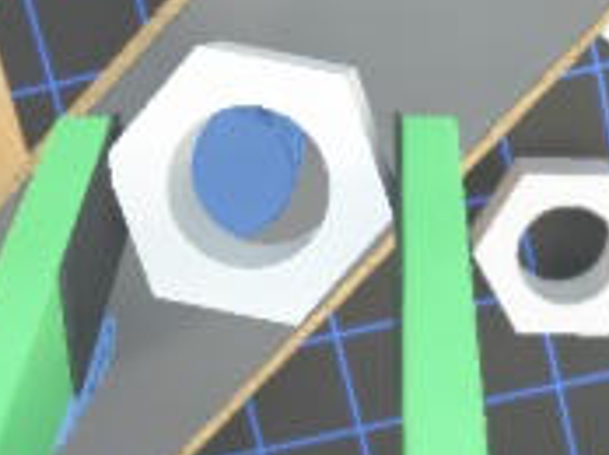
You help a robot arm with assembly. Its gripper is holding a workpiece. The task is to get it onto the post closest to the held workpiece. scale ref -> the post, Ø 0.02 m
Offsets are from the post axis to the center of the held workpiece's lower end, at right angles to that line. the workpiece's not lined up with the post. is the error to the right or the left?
to the right
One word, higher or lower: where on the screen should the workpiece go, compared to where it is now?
lower
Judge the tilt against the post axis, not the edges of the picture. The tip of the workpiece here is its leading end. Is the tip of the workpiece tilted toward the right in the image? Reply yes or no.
yes
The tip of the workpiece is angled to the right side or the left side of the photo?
It is angled to the right side.
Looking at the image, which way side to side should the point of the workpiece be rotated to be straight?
Left
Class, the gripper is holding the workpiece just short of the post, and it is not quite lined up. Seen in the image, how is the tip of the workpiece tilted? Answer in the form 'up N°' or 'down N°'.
down 5°
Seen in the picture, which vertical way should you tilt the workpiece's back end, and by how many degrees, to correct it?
Down, 5°
